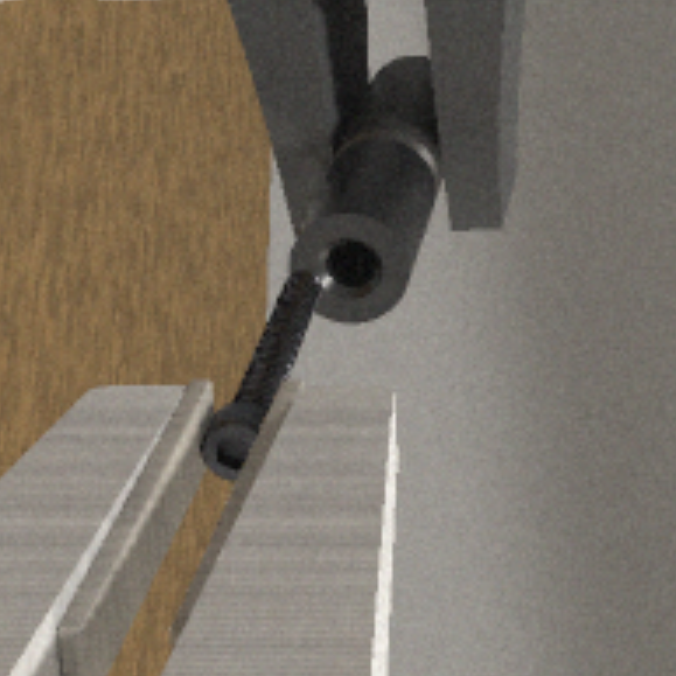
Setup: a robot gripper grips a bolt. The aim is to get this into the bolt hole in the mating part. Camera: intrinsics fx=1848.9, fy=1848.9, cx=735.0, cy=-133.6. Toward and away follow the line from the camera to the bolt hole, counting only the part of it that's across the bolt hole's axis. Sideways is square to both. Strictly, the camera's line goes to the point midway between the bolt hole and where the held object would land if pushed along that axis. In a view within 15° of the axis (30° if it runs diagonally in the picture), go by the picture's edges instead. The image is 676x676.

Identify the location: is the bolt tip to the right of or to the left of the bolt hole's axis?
Left
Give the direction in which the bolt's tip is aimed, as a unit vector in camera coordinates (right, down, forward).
[-0.03, -0.25, 0.97]
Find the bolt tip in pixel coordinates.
(303, 286)
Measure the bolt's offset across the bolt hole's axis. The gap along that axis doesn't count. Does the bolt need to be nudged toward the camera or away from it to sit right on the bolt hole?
Away from it
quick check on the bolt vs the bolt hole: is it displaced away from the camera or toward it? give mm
toward the camera, 2.0 mm
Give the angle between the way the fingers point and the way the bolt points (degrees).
2°
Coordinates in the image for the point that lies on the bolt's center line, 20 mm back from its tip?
(245, 428)
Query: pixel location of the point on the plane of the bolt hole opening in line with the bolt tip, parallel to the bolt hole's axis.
(325, 235)
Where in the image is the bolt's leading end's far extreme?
(296, 302)
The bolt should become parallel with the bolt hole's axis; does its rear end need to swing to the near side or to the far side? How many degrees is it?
0°
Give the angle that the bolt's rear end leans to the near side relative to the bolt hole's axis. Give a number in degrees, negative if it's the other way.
0
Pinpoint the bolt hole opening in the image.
(349, 269)
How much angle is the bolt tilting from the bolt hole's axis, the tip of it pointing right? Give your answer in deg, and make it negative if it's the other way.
-1
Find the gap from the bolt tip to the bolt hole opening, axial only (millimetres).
8.6 mm
